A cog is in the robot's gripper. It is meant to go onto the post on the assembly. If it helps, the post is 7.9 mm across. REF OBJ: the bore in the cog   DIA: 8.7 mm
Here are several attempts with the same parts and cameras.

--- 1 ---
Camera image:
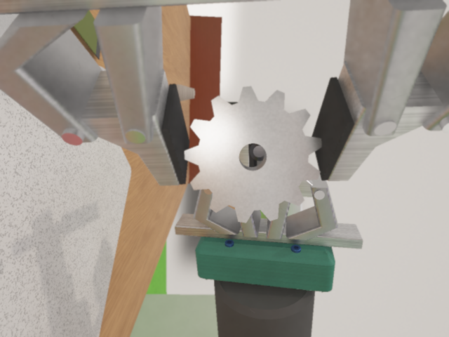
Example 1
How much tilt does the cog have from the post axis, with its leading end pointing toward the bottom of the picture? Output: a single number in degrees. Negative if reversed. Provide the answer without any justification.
0
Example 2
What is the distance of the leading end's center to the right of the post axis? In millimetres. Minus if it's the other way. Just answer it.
-1.3
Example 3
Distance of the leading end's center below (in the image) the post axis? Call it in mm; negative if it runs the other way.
-0.4
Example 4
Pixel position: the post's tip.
(259, 151)
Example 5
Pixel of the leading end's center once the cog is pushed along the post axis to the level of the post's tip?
(255, 150)
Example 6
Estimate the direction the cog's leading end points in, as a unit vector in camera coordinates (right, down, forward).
[0.04, -0.15, 0.99]

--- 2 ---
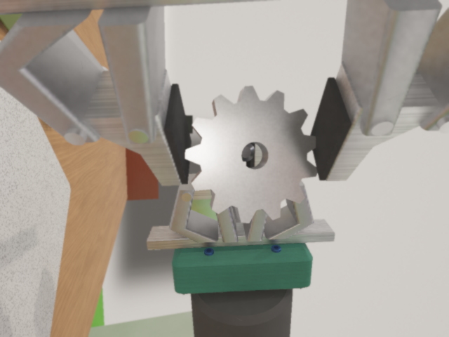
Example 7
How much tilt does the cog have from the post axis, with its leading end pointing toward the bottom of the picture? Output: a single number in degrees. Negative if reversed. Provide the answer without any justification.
3
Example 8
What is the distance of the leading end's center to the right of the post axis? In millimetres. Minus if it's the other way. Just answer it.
0.0
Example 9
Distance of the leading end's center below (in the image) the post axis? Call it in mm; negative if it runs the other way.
0.3
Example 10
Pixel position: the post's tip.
(245, 152)
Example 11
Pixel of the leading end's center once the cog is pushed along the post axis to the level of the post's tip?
(245, 152)
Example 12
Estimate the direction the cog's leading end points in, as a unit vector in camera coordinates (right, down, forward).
[-0.13, -0.06, 0.99]

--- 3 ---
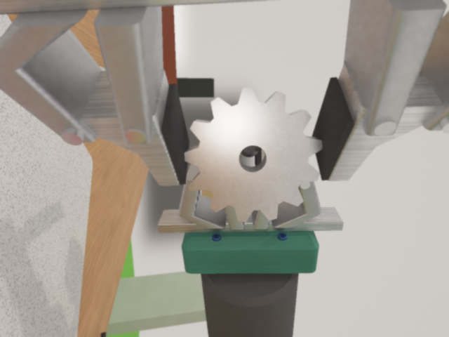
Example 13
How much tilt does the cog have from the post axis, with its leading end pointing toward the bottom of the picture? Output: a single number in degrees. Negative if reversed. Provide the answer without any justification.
0
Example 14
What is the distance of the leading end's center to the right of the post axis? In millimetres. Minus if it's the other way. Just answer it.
0.3
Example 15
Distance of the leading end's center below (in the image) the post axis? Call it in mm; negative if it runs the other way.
0.0
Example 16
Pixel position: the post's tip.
(249, 148)
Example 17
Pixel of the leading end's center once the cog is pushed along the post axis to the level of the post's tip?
(250, 148)
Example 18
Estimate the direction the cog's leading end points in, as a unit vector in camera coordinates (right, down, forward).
[0.05, -0.24, 0.97]

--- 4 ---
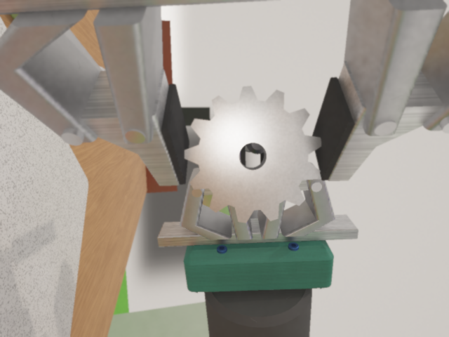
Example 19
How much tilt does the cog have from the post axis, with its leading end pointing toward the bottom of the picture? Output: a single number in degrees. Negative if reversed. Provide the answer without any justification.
2
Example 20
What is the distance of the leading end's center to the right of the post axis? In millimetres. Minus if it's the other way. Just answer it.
-2.6
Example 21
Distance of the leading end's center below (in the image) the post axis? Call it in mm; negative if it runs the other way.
3.5
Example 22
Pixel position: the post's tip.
(257, 143)
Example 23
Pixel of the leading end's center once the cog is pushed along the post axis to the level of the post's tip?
(250, 153)
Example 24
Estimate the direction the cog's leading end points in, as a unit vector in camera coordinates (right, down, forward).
[0.03, -0.11, 0.99]

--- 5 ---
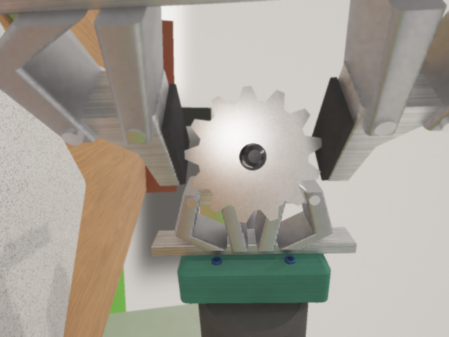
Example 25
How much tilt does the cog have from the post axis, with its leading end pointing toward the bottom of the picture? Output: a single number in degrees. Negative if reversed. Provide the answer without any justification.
0
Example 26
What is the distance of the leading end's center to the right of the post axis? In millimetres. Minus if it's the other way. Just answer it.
-1.2
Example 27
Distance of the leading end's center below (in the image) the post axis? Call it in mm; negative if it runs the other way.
-0.8
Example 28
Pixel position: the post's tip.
(254, 156)
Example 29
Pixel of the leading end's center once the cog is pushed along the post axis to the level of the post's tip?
(251, 154)
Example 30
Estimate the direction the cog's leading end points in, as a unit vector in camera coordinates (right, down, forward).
[0.05, -0.13, 0.99]

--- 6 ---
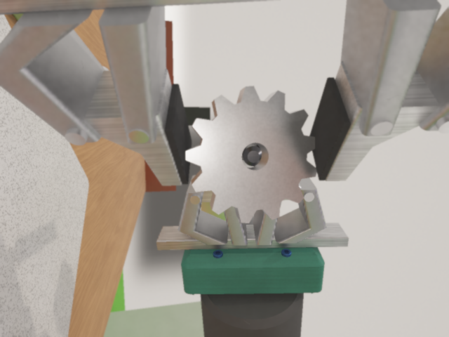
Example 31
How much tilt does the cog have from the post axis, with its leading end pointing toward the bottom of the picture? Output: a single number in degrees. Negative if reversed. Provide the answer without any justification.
1
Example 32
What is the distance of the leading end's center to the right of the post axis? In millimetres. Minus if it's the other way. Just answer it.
-2.2
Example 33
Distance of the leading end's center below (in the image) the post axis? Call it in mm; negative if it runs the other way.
-1.7
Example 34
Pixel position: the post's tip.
(253, 156)
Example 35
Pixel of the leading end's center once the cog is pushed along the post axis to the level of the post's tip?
(247, 152)
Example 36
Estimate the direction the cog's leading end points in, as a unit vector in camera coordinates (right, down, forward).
[-0.15, -0.11, 0.98]

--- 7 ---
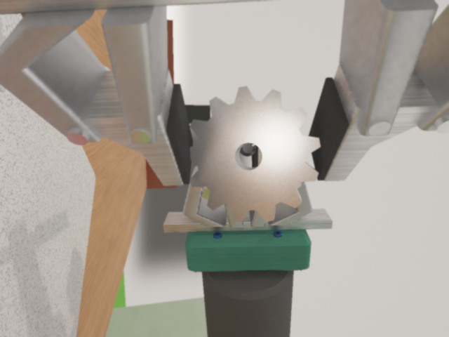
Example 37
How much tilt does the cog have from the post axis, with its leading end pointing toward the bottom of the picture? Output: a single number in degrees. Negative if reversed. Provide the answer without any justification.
2
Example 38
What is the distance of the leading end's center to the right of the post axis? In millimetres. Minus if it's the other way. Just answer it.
0.0
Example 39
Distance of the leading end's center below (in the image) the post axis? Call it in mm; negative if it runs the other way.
0.0
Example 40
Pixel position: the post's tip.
(247, 148)
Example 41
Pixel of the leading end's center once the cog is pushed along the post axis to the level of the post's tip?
(247, 148)
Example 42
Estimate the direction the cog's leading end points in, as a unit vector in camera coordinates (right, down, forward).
[0.23, -0.11, 0.97]
